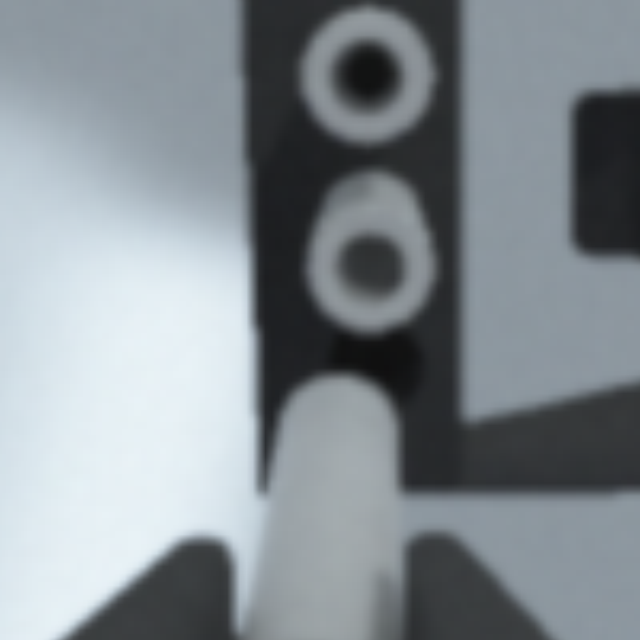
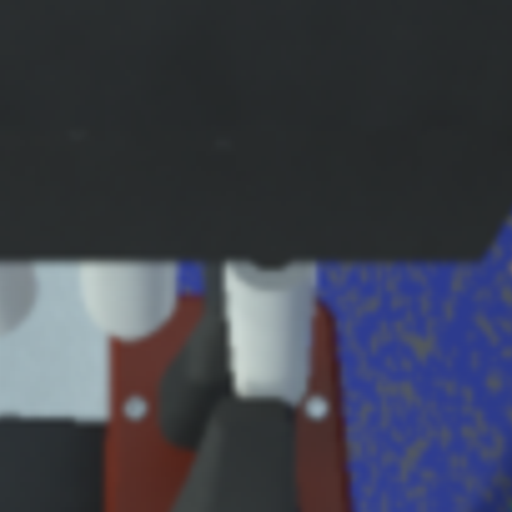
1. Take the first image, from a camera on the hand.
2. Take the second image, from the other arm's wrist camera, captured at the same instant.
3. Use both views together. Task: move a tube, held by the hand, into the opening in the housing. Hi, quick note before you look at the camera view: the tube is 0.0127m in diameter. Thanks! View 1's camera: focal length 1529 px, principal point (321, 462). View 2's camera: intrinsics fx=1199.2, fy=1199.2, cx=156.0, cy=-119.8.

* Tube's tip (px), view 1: (338, 432)
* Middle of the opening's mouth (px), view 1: (373, 369)
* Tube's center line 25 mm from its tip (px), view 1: (331, 514)
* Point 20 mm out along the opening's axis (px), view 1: (373, 401)
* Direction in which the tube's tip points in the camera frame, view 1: [0.04, -0.32, 0.95]
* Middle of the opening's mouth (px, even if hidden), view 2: (298, 155)
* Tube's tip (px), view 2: (270, 244)
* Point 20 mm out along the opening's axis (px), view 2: (283, 225)
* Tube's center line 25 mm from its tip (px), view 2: (270, 304)
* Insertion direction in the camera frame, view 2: [0.00, -0.61, -0.80]
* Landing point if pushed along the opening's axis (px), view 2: (295, 123)
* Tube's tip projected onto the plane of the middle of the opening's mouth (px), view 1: (344, 369)
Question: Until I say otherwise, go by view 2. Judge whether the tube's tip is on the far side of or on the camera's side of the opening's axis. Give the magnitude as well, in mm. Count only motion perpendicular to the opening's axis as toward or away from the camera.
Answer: 3.7 mm to the far side
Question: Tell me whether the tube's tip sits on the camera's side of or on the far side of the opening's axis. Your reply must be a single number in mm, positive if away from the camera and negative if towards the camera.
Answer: 3.7
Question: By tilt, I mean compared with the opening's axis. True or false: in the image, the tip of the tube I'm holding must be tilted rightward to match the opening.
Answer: True
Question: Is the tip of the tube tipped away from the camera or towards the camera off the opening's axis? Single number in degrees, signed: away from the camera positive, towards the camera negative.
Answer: -1.4
